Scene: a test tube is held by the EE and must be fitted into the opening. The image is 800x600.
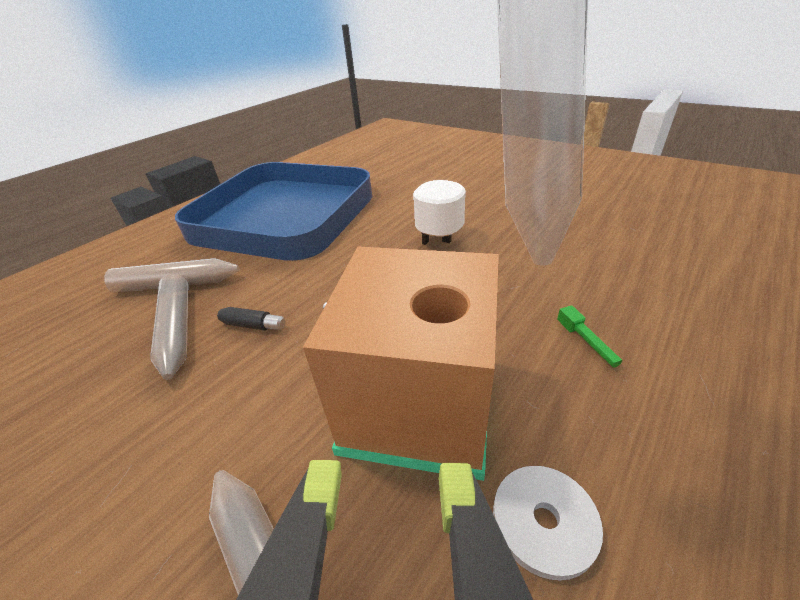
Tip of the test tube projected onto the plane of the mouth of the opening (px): x=525, y=349
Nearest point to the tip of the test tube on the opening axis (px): x=439, y=222
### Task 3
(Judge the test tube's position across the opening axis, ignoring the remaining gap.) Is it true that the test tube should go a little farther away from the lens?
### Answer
Yes
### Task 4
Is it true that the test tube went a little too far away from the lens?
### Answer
No
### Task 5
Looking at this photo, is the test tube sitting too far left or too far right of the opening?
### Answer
It's sitting too far right.
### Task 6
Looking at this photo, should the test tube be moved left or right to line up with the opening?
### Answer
It should be moved left.
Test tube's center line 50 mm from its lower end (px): x=541, y=86
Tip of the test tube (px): x=543, y=262
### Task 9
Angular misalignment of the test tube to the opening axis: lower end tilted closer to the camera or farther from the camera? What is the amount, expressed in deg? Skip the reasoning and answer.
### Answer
Closer, 16°
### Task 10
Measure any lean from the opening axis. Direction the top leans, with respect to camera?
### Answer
Away from the camera.
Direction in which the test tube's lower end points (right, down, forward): [0.14, 0.92, 0.37]
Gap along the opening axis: 40 mm
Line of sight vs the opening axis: 50°
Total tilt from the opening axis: 18°
